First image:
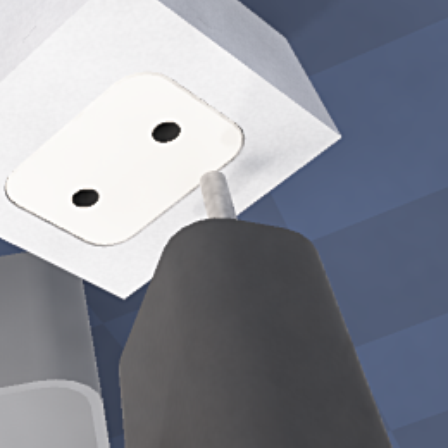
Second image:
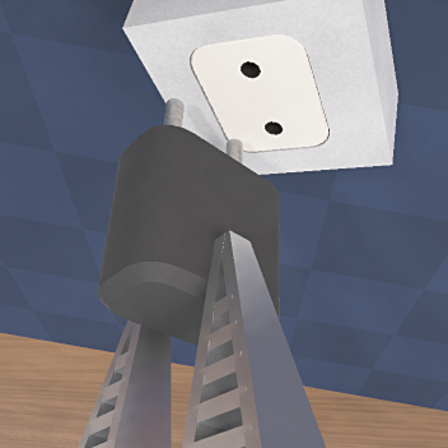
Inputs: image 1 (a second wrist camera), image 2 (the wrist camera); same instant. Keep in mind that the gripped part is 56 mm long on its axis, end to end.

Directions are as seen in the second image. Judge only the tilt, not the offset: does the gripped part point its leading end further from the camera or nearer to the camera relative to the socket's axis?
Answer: further
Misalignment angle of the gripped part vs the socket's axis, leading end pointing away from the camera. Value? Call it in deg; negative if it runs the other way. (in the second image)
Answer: 4
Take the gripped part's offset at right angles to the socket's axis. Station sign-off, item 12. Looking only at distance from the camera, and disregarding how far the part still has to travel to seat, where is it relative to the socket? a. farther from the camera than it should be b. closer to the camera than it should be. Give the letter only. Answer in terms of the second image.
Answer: a
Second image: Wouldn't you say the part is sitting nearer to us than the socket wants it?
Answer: No
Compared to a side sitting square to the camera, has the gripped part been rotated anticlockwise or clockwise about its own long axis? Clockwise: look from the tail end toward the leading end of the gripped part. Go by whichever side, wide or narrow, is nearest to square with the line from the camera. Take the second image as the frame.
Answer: clockwise
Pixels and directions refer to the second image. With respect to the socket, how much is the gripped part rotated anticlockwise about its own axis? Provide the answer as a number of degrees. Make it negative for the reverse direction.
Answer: 29
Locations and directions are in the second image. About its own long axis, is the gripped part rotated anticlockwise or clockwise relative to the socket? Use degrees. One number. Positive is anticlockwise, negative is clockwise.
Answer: 29
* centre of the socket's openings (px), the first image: [124, 165]
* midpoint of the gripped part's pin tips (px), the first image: [194, 222]
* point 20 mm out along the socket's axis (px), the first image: [151, 271]
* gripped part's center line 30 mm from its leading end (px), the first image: [230, 388]
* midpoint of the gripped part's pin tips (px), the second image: [206, 124]
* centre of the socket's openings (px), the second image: [262, 100]
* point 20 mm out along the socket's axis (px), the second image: [248, 163]
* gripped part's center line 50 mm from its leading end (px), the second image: [193, 295]
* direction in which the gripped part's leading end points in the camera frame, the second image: [-0.01, -0.87, 0.50]
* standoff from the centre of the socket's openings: 5.1 mm
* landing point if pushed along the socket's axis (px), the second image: [210, 109]
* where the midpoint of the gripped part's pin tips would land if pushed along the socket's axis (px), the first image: [187, 197]
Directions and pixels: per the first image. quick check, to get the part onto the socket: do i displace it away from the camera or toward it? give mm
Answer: toward the camera, 11.9 mm
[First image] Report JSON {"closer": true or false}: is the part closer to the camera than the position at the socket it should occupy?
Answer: {"closer": false}
